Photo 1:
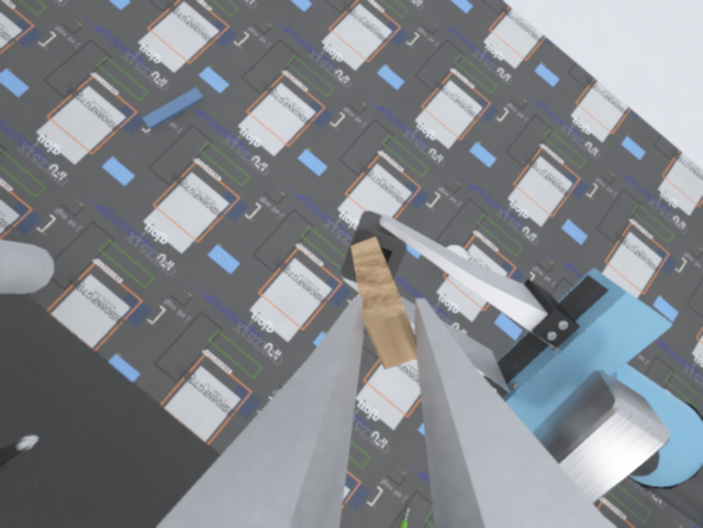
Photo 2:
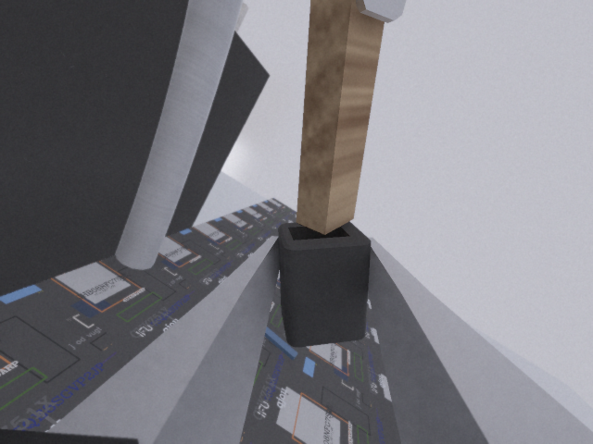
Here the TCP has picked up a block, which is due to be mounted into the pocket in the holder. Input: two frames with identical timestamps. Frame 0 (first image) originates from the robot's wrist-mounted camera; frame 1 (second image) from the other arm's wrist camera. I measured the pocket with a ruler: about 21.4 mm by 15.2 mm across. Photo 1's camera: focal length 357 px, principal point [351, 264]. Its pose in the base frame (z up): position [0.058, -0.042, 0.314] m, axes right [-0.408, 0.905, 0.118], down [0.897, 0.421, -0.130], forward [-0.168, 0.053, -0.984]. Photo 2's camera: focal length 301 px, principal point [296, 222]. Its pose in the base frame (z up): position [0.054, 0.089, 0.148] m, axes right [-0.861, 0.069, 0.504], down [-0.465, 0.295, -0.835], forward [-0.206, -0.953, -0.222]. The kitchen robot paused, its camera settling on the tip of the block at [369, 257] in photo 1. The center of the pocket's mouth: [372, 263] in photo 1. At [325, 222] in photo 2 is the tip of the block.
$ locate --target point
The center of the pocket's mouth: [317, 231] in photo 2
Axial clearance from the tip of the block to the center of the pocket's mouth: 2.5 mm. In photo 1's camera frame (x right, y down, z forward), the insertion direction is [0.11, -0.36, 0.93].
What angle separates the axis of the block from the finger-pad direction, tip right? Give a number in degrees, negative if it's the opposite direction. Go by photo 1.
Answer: -9
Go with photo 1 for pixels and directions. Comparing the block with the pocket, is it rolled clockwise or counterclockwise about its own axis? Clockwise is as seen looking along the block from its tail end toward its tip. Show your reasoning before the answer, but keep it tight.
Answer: Across its tip, its midline runs from [359, 261] to [380, 253]
Matched to the pocket, that would run from [359, 253] to [379, 260]
So it's rolled about 41° counterclockwise
=> counterclockwise
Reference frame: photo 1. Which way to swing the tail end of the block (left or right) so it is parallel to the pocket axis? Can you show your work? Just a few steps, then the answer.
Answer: Tip at [369, 257]
50 mm back along its center line: [382, 299]
If it were straight, that would be at [361, 299]
The difference has a component of 20.3 px right
At about 2.47 px/mm, that's 20.3 / 2.47 = 8.2 mm
Its tail end leans asin(8.2 / 50) = 9° that way, so its tip points left
=> left
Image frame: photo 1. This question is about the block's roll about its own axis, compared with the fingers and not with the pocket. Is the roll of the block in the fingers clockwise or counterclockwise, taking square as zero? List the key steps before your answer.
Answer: Across its tip, its midline runs from [359, 261] to [380, 253]
Square in the fingers, that would run from [358, 257] to [380, 256]
So it's rolled about 20° counterclockwise
=> counterclockwise
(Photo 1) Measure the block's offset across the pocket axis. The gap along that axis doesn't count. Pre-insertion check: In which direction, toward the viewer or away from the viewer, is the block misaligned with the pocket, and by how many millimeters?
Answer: Toward the viewer, 4.3 mm
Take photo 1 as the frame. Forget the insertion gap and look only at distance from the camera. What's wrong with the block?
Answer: Too close to the camera.
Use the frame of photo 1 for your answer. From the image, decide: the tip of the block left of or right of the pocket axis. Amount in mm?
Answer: left, 2.1 mm
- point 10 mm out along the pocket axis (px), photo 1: [371, 270]
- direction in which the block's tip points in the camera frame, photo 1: [-0.05, -0.36, 0.93]
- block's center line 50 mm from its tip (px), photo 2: [340, 85]
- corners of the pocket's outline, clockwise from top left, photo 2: [288, 227], [338, 224], [350, 236], [293, 240]
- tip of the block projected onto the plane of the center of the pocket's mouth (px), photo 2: [325, 228]
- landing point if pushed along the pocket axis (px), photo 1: [369, 255]
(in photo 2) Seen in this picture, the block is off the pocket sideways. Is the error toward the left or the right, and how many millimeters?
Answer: Toward the right, 3.0 mm
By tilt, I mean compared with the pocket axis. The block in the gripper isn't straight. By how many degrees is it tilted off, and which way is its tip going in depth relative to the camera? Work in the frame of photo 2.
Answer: 8°, tip away from the camera
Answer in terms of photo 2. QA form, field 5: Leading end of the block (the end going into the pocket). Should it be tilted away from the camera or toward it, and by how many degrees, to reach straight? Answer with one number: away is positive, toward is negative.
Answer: -8°
